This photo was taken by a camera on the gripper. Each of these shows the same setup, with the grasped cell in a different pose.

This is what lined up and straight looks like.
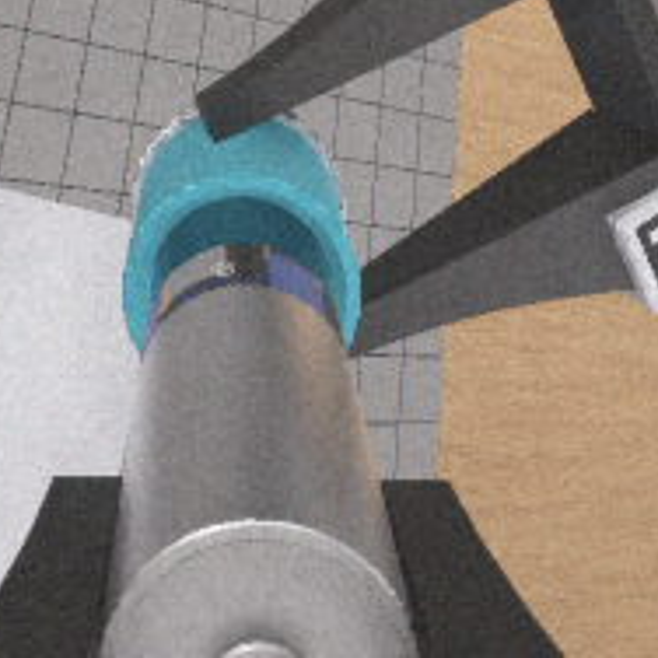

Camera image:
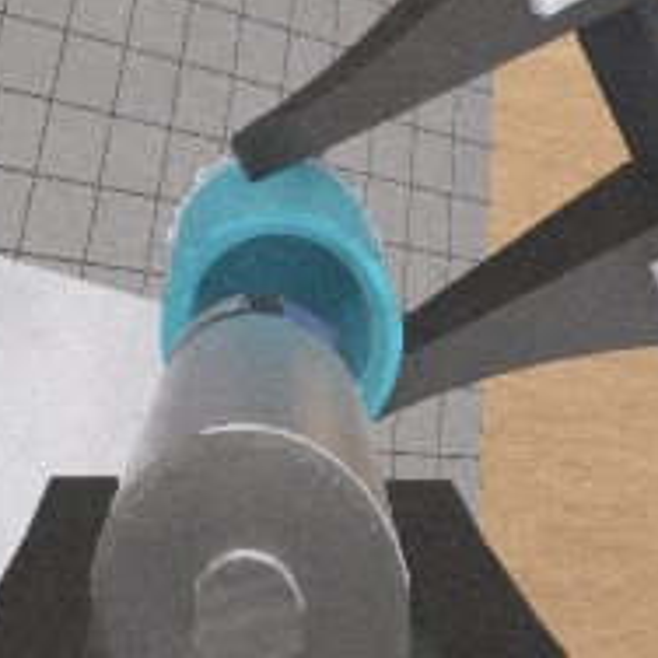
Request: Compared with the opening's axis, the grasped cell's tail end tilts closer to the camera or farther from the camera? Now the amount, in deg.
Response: closer, 9.8 deg
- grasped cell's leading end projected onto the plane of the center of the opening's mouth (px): (258, 360)

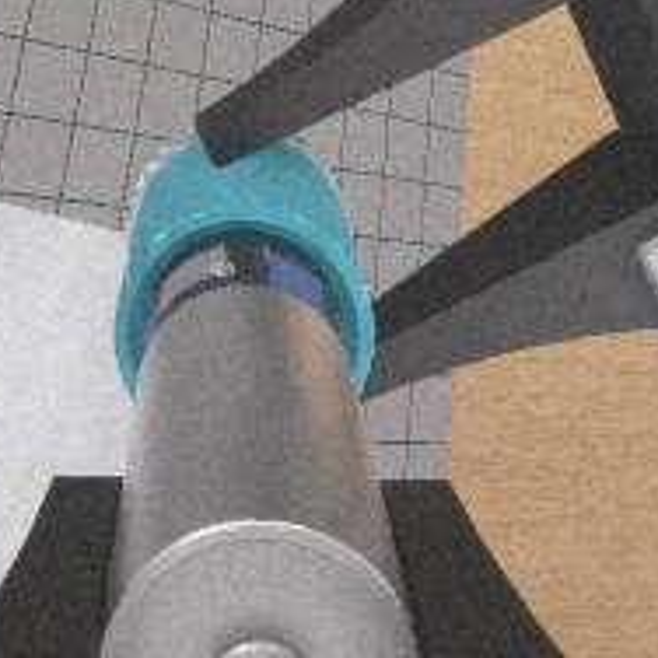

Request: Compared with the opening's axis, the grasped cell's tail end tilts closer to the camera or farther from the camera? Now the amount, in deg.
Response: farther, 0.3 deg
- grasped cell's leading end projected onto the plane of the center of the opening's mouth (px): (243, 335)

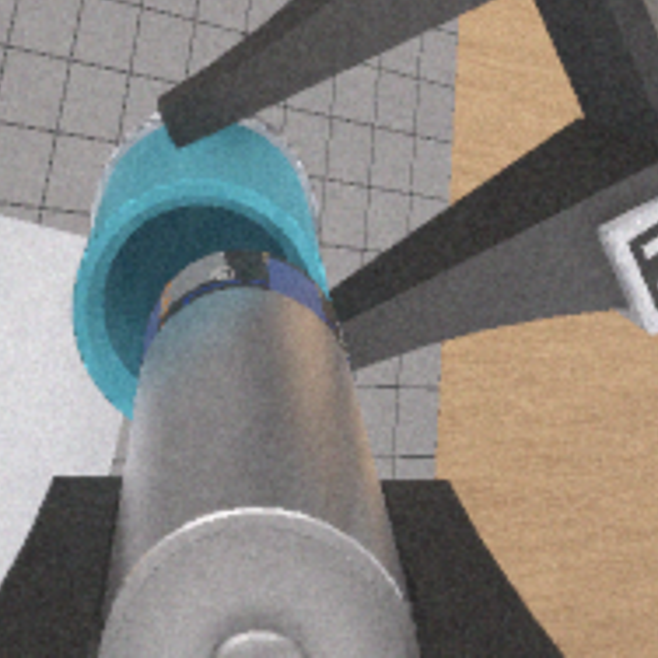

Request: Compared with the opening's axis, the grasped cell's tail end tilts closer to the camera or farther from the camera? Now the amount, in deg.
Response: closer, 0.3 deg
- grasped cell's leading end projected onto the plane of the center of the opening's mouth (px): (242, 341)

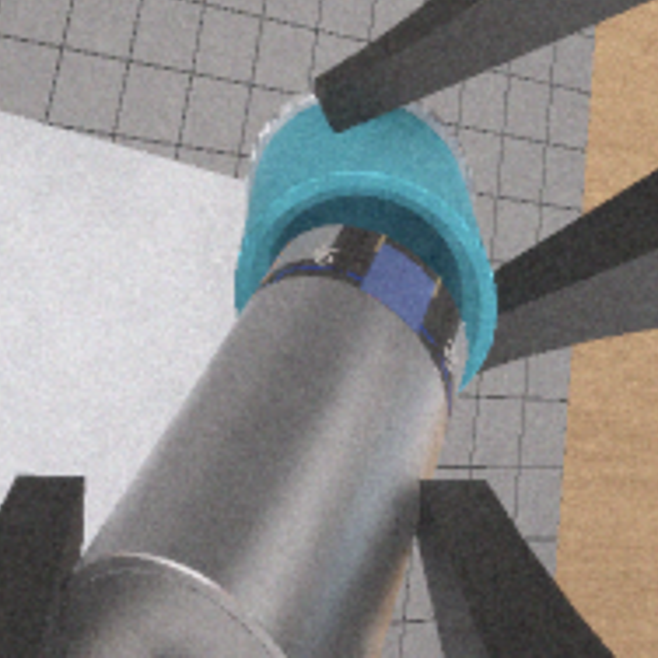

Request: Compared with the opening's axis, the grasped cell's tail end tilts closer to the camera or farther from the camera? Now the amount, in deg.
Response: farther, 6.3 deg
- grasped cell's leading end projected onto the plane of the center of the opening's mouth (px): (363, 298)
